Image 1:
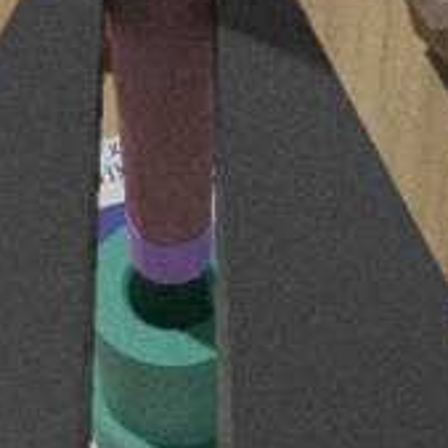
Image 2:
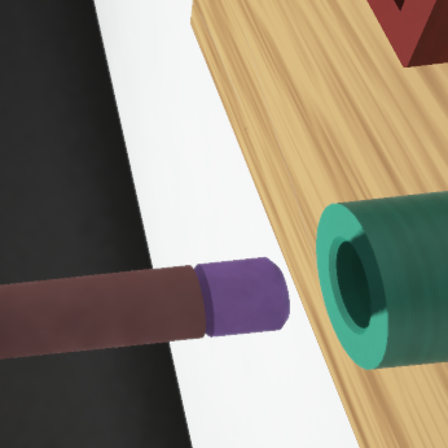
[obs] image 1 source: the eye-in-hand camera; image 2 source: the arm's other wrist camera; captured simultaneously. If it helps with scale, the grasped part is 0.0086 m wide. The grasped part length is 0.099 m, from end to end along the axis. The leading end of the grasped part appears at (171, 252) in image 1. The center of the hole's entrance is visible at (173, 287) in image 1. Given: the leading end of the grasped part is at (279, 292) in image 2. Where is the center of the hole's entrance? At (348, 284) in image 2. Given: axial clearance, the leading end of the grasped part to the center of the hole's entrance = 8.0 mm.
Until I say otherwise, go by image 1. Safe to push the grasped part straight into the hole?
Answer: Yes. It's lined up and straight, so push it straight in.
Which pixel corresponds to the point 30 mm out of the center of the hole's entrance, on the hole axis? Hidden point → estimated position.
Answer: (166, 139)
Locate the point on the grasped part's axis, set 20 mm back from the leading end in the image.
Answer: (166, 151)
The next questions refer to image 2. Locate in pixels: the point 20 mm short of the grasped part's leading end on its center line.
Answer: (111, 310)
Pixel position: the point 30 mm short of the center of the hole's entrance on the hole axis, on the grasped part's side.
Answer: (94, 311)
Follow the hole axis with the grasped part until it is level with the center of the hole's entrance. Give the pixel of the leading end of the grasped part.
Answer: (348, 285)
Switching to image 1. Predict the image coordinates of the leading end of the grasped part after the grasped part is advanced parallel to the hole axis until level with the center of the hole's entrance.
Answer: (173, 287)
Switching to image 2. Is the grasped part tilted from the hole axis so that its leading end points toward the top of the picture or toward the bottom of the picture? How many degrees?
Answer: 0°
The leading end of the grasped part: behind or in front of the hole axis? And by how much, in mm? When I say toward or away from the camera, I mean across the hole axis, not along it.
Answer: 0.0 mm
